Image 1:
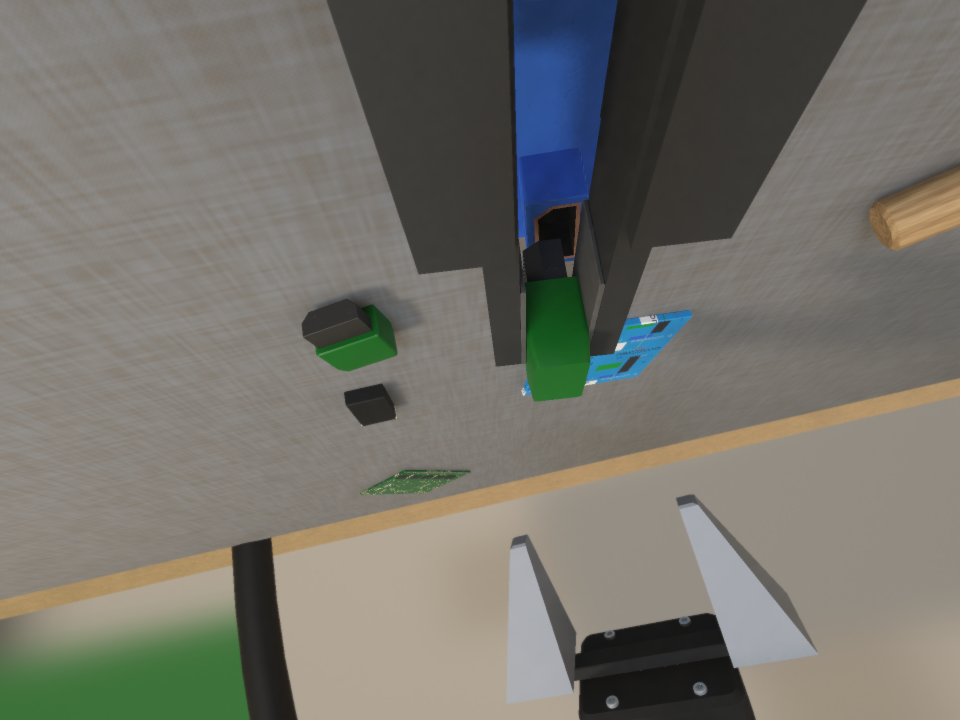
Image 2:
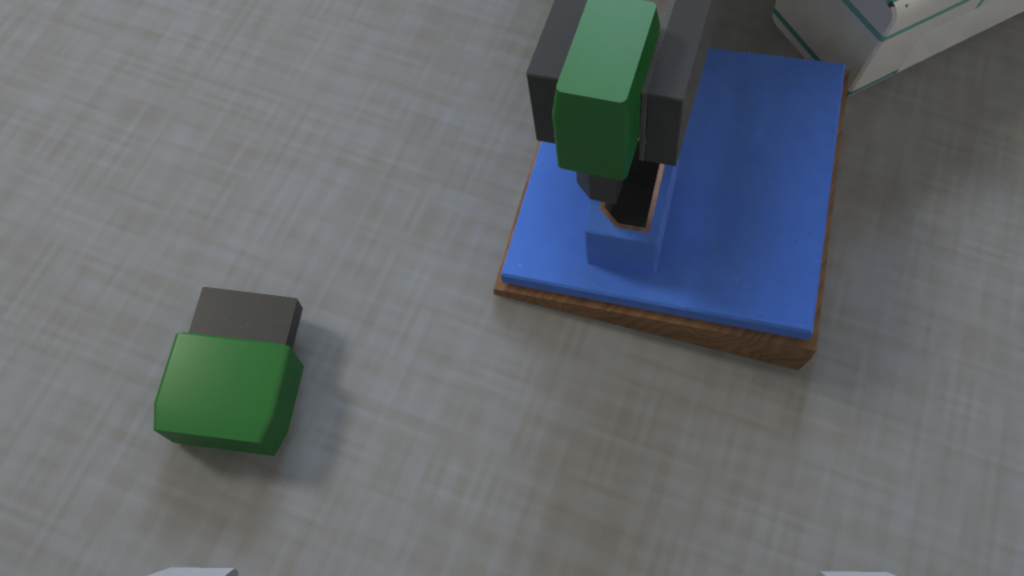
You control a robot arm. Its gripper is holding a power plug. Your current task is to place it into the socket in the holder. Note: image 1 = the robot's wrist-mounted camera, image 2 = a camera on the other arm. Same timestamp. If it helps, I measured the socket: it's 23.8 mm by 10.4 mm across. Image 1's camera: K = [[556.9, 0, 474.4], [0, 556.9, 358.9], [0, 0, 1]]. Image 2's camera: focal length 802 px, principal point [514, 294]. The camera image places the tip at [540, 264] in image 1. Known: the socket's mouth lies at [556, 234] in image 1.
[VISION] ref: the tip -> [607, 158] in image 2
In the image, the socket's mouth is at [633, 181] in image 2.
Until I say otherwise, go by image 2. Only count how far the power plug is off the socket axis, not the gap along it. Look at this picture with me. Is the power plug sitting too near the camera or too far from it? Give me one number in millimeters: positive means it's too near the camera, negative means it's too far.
-1 mm
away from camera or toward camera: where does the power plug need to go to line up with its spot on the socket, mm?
toward camera, 1 mm
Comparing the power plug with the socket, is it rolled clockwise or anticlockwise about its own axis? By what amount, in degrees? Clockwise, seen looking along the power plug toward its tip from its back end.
2.7° clockwise
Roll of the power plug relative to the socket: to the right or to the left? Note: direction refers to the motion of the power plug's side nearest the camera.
Left
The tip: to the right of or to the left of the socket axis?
Left
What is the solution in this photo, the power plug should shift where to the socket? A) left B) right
B
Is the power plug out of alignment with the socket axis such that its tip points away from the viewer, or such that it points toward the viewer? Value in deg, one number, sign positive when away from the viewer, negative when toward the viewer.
0.1
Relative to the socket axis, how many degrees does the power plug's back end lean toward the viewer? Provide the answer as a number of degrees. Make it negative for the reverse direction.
0.1
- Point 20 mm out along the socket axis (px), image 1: [567, 295]
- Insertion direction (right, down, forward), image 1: [-0.08, -0.91, 0.40]
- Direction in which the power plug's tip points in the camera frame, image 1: [-0.09, -0.91, 0.40]
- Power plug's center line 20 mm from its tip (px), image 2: [607, 101]
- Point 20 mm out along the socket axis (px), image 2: [634, 129]
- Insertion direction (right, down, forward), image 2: [0.12, 0.43, 0.89]
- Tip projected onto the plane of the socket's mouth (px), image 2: [608, 179]
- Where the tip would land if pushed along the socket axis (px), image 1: [536, 238]
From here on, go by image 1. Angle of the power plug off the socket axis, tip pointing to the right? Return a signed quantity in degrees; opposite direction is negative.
-0.5
